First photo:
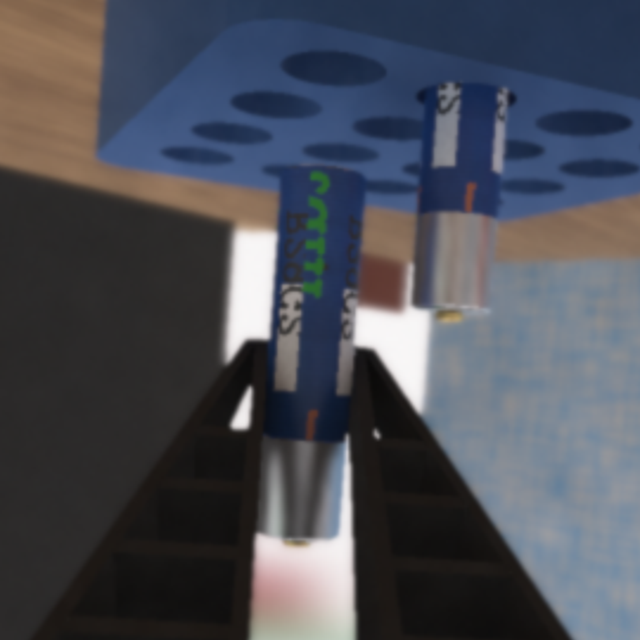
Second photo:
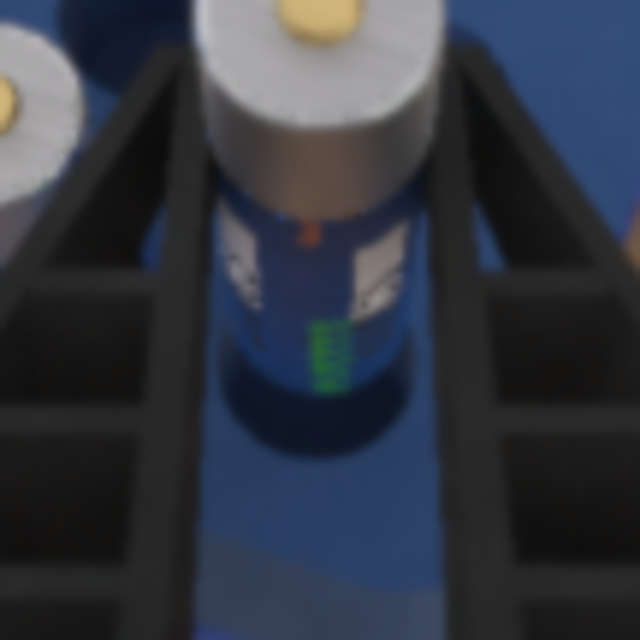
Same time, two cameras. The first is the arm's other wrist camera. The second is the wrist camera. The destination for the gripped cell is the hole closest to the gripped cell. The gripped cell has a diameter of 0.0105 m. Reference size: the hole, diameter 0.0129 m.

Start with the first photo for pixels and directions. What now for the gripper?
It's lined up and straight, so slide it straight in.
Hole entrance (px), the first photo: (333,69)
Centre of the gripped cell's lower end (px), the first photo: (324,173)
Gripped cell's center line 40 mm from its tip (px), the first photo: (299,502)
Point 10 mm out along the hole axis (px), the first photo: (327,152)
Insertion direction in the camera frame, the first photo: [0.07, -1.00, -0.03]
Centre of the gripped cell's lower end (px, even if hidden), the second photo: (320,309)
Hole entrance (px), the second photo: (316,361)
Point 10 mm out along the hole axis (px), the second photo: (316,318)
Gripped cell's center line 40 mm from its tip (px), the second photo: (320,47)
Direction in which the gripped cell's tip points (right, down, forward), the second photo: [0.00, 0.33, 0.94]
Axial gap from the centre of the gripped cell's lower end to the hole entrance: 12.6 mm
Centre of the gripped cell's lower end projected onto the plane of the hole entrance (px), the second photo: (320,364)
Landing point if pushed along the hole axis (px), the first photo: (331,68)
